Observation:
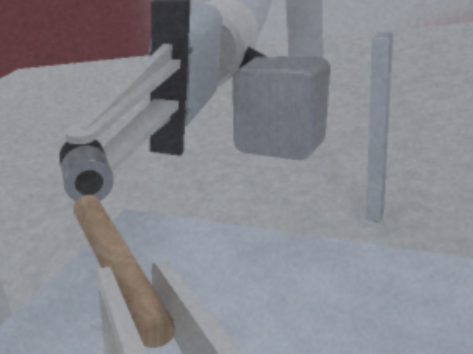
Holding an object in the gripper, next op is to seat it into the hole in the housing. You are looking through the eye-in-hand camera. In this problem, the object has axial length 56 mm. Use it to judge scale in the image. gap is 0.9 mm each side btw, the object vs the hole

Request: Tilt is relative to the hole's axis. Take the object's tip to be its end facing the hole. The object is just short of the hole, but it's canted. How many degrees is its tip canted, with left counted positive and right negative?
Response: +8.6°
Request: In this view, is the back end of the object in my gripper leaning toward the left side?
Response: No
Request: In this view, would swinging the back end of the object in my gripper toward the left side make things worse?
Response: No
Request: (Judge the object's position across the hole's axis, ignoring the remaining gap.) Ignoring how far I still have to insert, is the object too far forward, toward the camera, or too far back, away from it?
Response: It's too far forward.
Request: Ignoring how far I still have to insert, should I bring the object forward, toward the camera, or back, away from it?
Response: I should bring it back.
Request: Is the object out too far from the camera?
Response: No
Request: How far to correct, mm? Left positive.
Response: -3 mm
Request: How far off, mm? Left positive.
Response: 3 mm
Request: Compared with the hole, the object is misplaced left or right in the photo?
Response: Left
